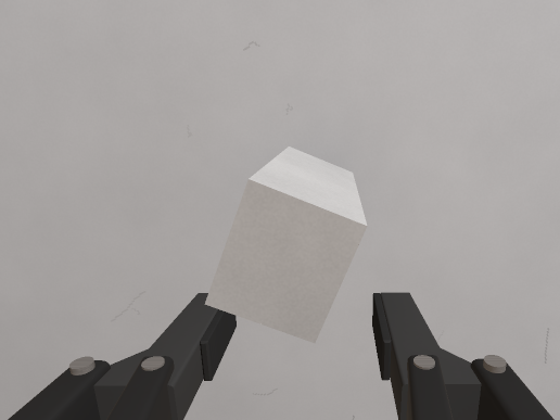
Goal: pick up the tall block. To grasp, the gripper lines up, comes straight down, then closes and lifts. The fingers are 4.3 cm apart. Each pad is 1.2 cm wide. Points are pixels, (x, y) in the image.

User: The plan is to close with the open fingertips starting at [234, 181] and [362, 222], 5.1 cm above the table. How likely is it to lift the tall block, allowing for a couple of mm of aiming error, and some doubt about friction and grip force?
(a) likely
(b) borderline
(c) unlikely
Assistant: a
